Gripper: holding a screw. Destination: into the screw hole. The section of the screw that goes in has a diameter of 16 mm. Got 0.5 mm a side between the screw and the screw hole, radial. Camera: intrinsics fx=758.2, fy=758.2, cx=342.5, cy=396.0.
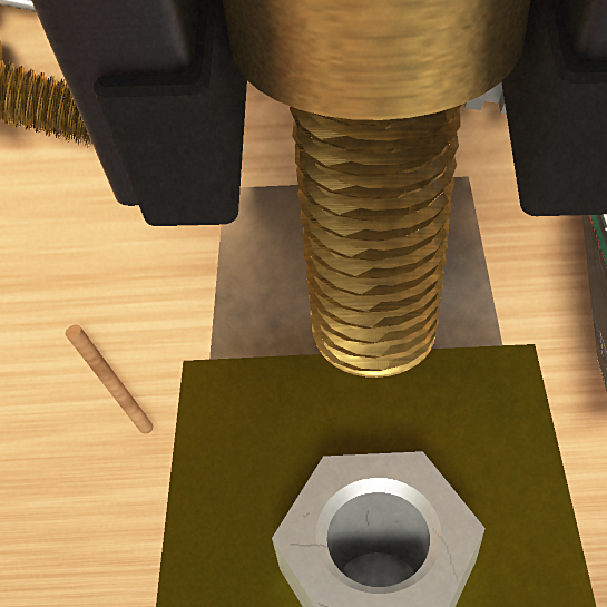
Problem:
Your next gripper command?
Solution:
Move the screw 0.8 mm right and 8.7 mm closer to the camera. Then push it straight in.

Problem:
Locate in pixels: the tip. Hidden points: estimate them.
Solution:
(374, 331)

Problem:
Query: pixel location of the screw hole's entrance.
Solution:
(378, 533)

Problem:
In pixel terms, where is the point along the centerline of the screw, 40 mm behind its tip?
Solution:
(376, 15)

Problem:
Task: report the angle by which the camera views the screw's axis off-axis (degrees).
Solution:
41°

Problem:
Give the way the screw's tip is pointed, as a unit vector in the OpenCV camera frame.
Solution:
[0.03, 0.59, 0.81]

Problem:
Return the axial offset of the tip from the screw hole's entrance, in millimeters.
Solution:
40.3 mm

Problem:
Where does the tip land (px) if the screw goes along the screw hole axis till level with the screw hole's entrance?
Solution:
(374, 485)

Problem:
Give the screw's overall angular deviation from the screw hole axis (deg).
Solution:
1°
